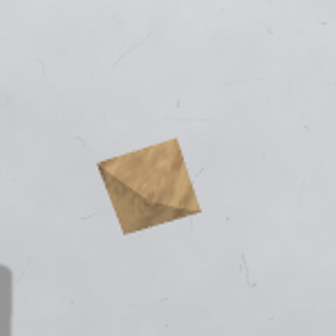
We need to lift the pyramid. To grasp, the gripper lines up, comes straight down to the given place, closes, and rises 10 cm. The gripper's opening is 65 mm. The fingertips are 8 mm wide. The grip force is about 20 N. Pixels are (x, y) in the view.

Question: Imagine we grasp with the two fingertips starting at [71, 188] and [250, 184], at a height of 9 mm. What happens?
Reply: It slips out of the fingers as they lift.
